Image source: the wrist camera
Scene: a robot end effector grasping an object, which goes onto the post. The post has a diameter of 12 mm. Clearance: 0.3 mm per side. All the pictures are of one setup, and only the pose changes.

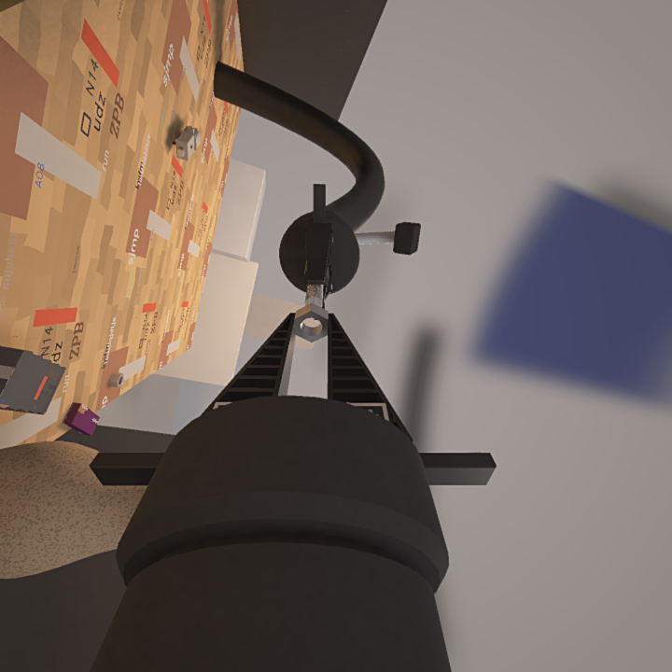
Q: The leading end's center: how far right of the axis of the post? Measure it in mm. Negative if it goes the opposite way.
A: 0.0
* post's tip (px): [313, 304]
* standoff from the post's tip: 18.5 mm

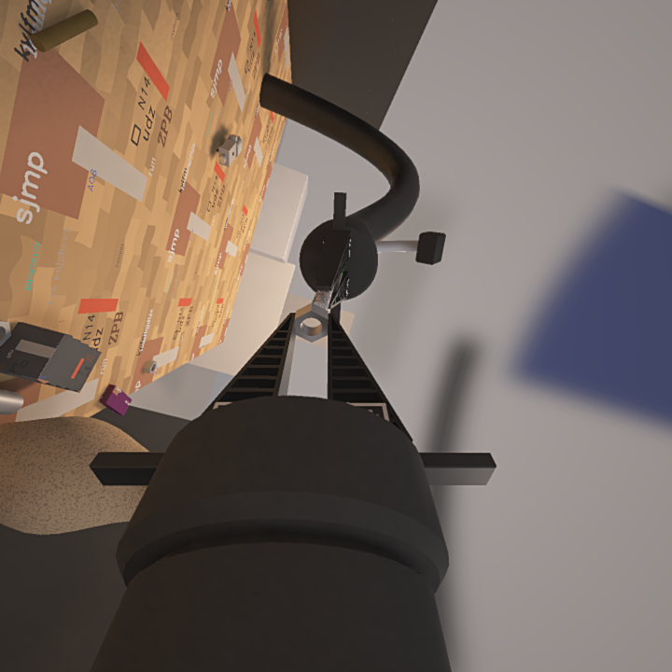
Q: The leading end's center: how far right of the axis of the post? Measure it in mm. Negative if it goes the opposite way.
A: -1.8
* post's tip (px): [318, 309]
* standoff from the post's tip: 22.3 mm

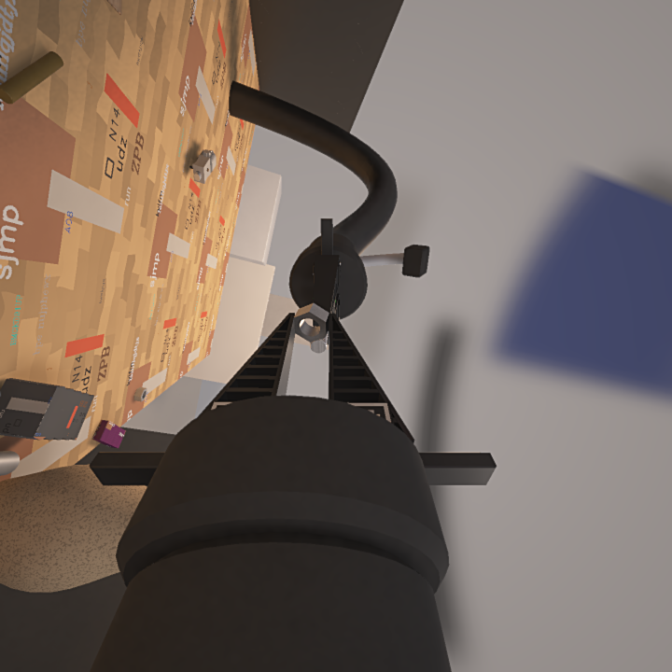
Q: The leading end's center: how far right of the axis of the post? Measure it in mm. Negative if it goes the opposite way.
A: -5.5
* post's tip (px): [318, 347]
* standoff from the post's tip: 10.2 mm

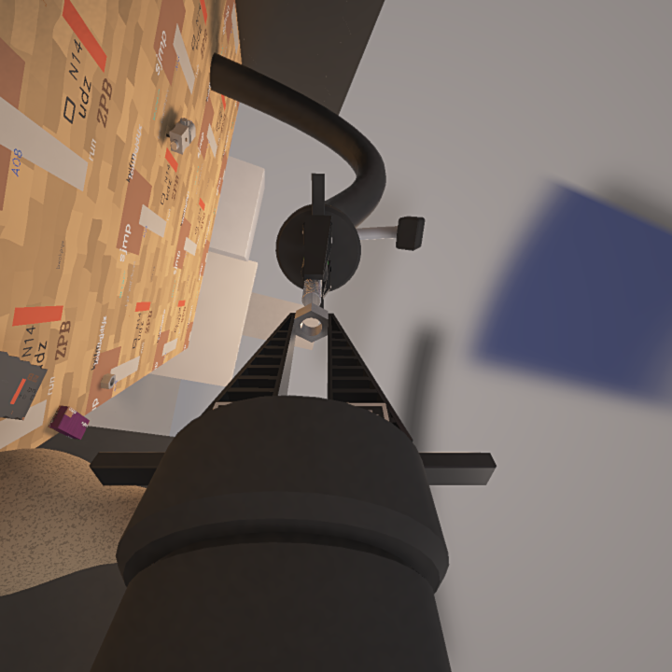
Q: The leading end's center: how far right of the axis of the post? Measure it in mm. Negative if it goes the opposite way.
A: +1.6
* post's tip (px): [311, 301]
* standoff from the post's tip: 4.5 mm

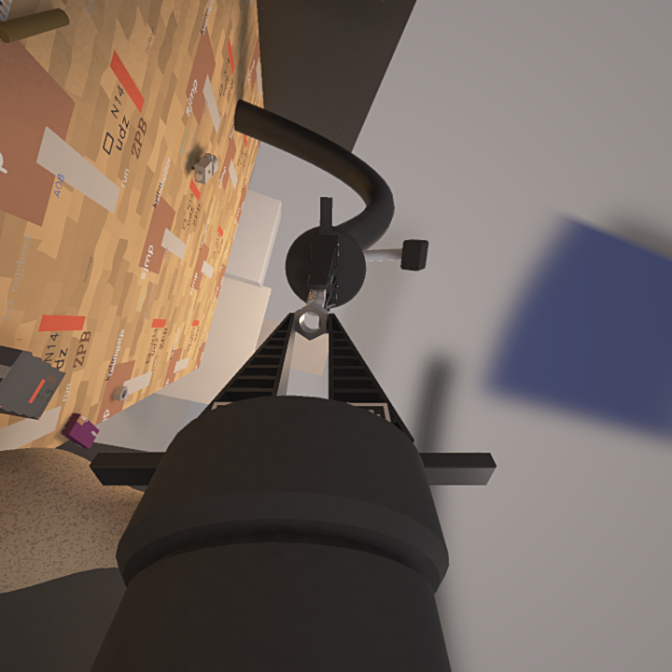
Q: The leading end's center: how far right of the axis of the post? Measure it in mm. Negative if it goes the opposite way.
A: +1.0
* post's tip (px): [314, 308]
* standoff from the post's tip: 11.2 mm

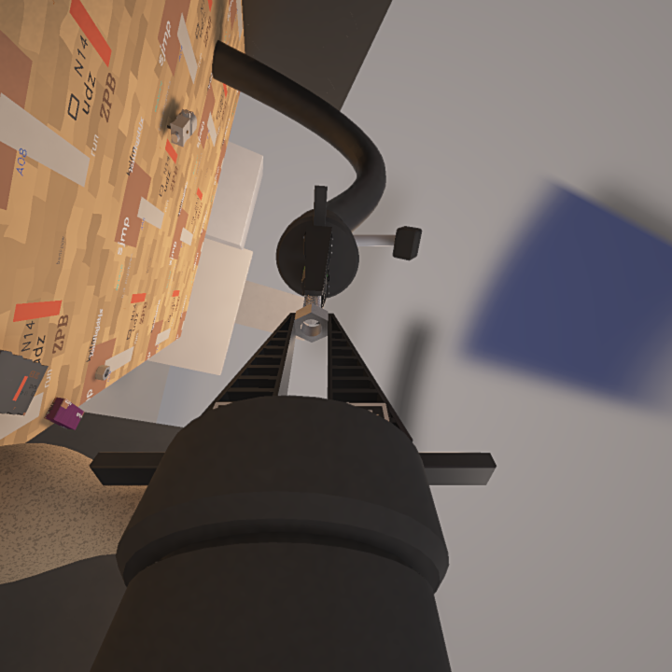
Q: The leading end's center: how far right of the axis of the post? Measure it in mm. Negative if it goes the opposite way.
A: +0.9
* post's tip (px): [310, 317]
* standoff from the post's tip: 7.6 mm

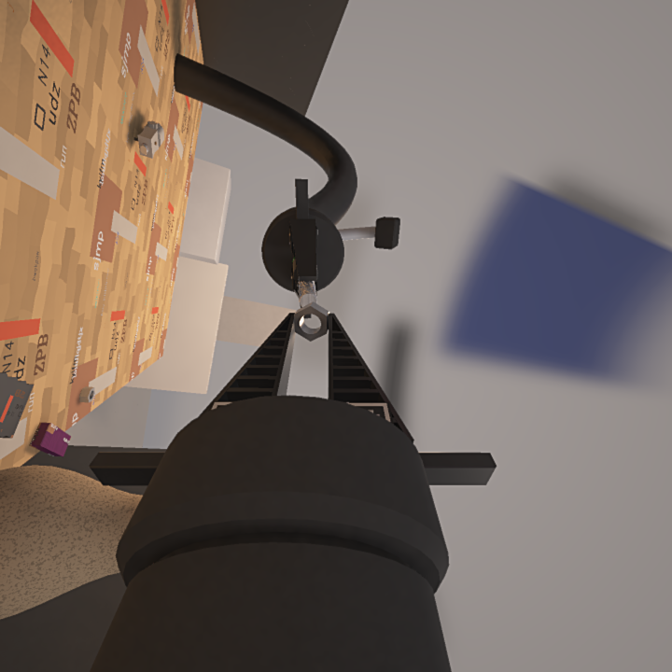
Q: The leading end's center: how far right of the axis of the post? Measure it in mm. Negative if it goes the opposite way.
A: +2.0
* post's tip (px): [308, 301]
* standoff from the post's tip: 15.1 mm

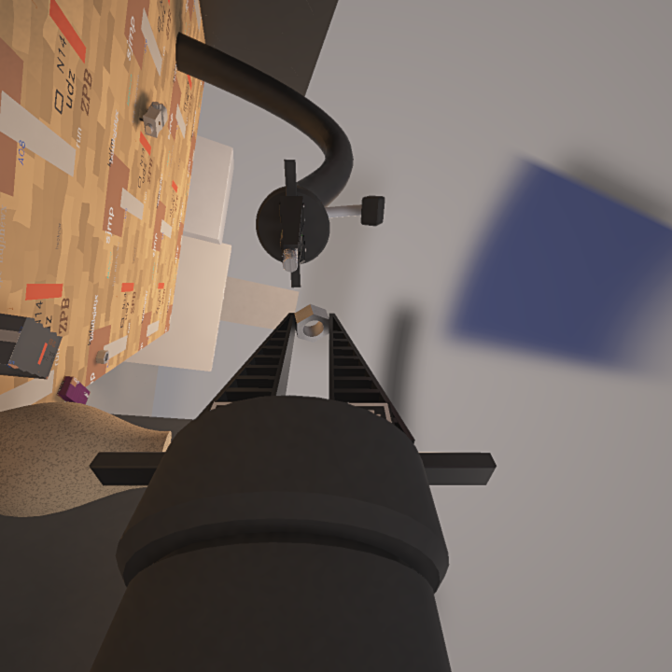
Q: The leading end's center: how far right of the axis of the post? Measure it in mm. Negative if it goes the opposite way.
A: +13.5
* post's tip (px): [290, 265]
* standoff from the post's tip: 67.9 mm
